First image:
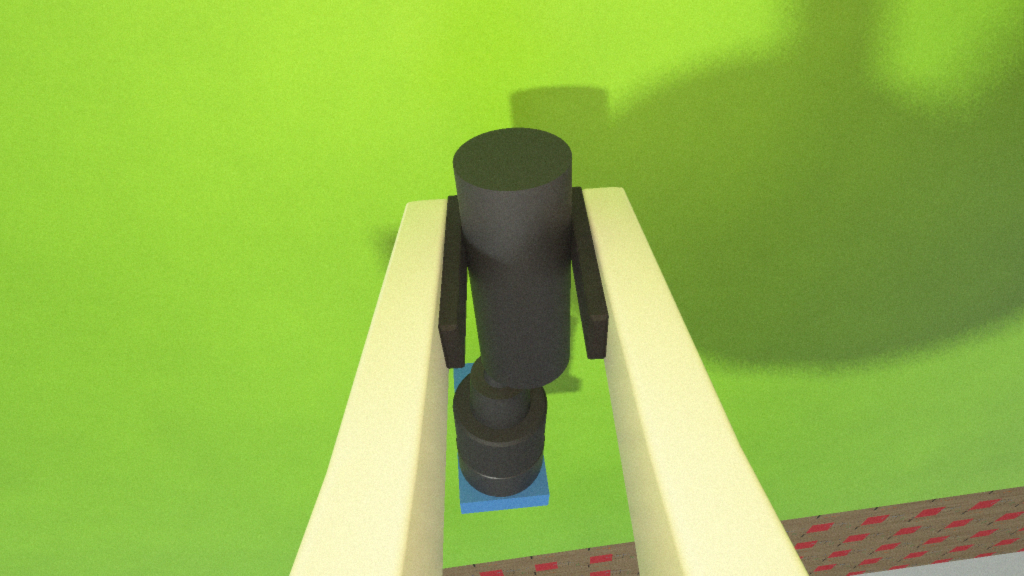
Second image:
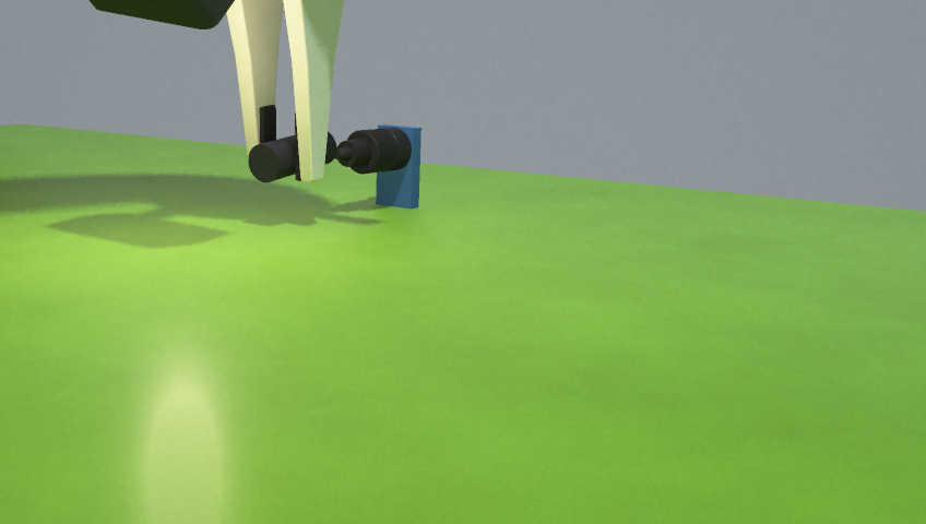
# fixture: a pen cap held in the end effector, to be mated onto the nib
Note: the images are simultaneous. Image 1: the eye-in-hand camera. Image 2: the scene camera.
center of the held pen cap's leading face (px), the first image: (525, 354)
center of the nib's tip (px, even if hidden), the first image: (499, 353)
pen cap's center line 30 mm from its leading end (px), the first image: (515, 213)
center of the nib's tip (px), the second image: (336, 154)
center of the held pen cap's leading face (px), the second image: (322, 146)
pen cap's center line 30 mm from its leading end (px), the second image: (277, 159)
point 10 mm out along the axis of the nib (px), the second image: (321, 156)
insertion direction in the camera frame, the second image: [0.53, -0.15, 0.83]
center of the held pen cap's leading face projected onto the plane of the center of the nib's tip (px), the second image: (328, 145)
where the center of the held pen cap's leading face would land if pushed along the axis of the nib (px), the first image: (524, 367)
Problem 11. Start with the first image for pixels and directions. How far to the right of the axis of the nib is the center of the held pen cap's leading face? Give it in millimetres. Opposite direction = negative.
5
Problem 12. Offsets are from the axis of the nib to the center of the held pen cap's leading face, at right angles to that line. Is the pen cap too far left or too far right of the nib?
right
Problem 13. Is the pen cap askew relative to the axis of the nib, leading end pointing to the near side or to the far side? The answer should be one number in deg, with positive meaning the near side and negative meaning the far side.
6
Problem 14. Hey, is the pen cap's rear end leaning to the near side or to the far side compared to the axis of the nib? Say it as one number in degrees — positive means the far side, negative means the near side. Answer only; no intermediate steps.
6
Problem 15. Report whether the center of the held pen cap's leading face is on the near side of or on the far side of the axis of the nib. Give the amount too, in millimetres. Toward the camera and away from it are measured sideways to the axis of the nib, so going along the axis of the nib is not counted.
near side, 3 mm
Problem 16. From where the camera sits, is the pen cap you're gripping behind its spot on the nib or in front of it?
In front
